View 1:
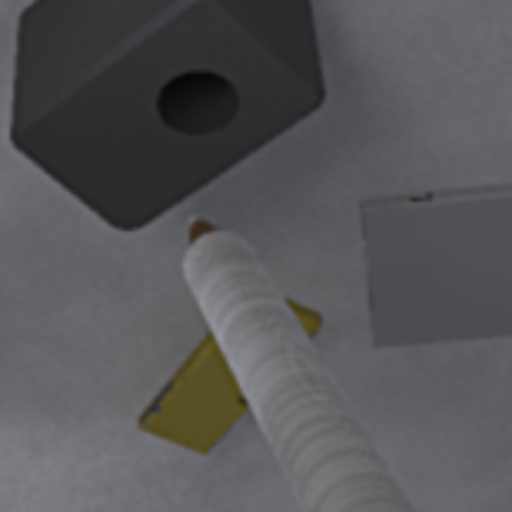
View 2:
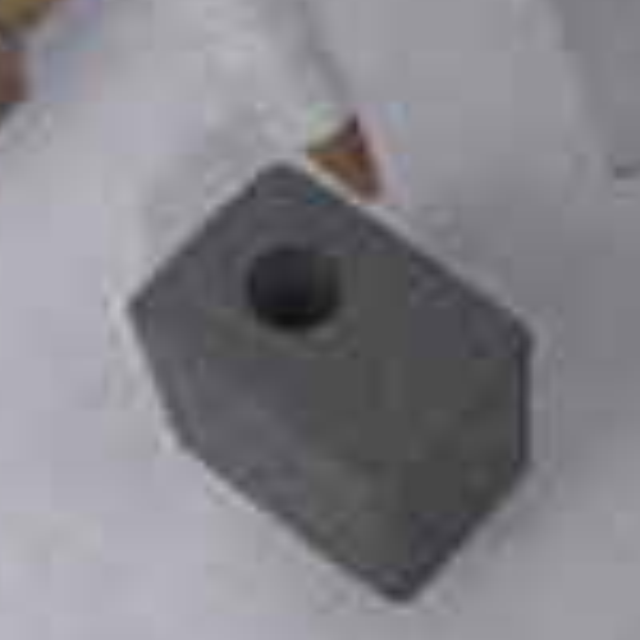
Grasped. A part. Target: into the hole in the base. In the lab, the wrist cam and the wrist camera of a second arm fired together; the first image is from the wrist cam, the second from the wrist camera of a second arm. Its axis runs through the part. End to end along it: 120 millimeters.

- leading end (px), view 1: (193, 218)
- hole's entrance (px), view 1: (197, 103)
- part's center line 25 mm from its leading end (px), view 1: (229, 282)
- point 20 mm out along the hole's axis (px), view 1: (203, 188)
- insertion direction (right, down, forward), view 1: [0.11, -0.63, 0.77]
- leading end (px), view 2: (387, 217)
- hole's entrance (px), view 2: (295, 287)
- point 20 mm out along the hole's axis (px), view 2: (274, 187)
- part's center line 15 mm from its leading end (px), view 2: (327, 129)
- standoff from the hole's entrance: 13 mm
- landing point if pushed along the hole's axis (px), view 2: (394, 280)
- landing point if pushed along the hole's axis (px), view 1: (190, 163)
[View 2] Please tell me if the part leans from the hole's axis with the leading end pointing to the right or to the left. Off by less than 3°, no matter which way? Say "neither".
right
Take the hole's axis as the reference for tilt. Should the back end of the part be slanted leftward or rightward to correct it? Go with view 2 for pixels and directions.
It should be slanted rightward.
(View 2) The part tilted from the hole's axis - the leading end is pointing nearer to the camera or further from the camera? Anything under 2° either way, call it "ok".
nearer
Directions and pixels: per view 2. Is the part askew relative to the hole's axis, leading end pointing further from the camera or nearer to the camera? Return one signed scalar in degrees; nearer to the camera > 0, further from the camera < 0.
9.4
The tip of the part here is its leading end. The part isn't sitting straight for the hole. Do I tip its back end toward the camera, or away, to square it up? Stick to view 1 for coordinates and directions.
Away
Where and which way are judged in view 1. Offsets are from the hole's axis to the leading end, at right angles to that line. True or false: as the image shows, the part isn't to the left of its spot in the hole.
False
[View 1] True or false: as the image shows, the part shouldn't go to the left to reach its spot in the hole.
True
